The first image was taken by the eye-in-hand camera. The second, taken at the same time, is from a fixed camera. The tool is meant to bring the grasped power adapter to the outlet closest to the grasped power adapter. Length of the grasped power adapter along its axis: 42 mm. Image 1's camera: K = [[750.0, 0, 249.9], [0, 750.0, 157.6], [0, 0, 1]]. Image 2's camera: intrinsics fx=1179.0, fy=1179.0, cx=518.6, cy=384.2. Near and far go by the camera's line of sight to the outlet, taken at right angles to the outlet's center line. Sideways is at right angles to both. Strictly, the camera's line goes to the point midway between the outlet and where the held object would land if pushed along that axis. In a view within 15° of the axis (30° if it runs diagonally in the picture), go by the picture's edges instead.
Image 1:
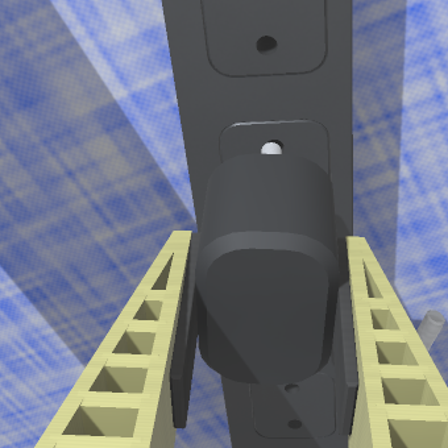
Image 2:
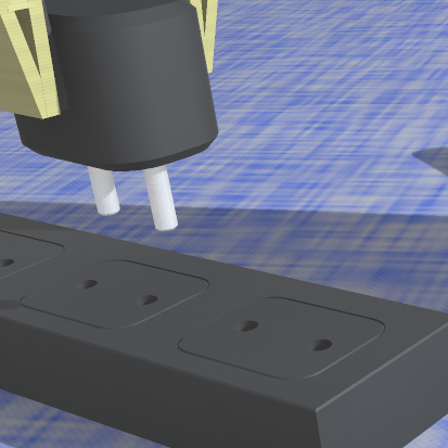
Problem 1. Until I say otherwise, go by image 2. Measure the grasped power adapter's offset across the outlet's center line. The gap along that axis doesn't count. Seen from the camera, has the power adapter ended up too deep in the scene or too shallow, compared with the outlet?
Too shallow

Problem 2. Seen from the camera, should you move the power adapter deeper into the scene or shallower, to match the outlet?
Deeper

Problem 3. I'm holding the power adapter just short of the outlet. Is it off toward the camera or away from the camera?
It's off toward the camera.

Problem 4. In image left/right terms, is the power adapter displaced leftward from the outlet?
No

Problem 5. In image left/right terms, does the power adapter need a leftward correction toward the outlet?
Yes
